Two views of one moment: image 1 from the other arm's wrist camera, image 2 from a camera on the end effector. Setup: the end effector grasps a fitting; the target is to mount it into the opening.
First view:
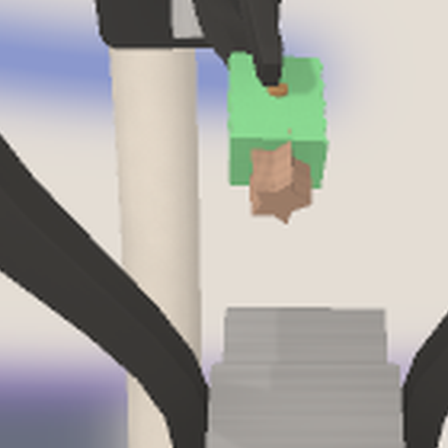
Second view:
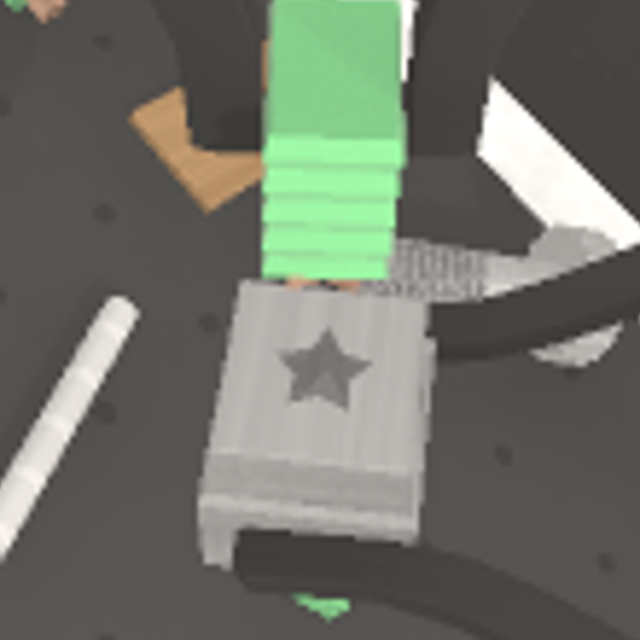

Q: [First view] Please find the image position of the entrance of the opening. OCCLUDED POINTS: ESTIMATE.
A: [305, 349]
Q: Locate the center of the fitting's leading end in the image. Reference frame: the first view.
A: [279, 204]
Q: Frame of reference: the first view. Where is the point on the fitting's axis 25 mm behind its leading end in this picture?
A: [274, 97]
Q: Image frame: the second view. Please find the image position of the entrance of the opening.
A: [322, 371]
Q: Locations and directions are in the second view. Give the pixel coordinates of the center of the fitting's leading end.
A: [323, 253]
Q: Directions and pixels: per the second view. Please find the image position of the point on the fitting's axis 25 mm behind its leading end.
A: [333, 98]
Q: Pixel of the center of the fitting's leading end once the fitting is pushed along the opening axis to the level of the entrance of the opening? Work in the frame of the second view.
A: [320, 405]
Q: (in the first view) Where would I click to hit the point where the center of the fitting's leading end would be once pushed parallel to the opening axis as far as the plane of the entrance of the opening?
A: [277, 348]
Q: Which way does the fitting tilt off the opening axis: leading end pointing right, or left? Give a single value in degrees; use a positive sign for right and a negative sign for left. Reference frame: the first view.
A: 2.8
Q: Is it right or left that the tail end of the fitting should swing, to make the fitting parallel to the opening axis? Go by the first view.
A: right
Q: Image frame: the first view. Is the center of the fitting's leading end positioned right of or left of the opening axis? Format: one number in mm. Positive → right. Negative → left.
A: -4.6
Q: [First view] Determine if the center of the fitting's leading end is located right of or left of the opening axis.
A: left
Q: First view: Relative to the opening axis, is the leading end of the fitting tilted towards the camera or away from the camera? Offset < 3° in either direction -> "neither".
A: neither
